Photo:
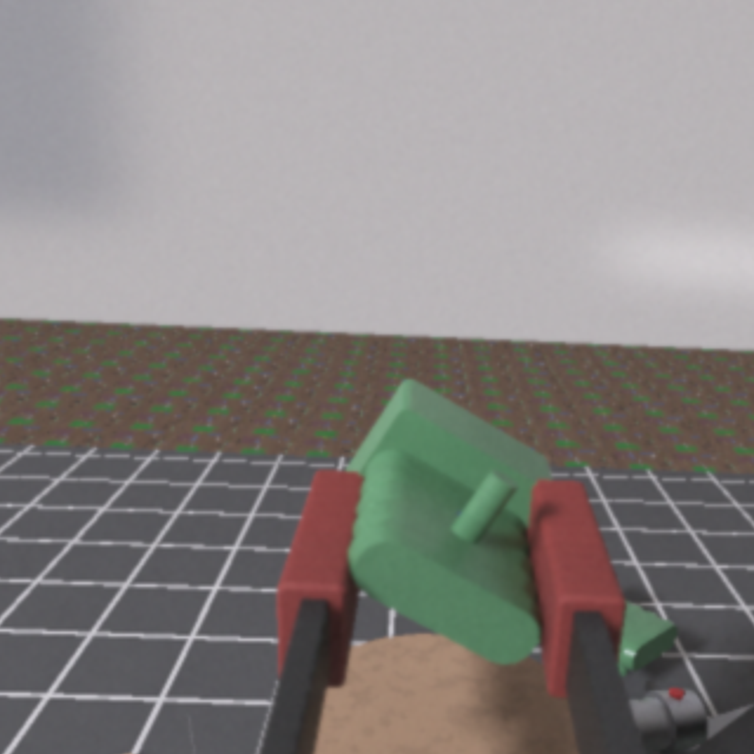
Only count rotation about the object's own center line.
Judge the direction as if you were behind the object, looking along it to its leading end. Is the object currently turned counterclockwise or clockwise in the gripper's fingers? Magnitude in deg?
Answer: clockwise, 29.3°

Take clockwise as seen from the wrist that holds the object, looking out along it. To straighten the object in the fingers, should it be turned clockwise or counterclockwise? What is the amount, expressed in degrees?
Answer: counterclockwise, 29.3°

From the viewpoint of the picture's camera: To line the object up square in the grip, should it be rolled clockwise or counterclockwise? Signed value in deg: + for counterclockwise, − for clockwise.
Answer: 29.3
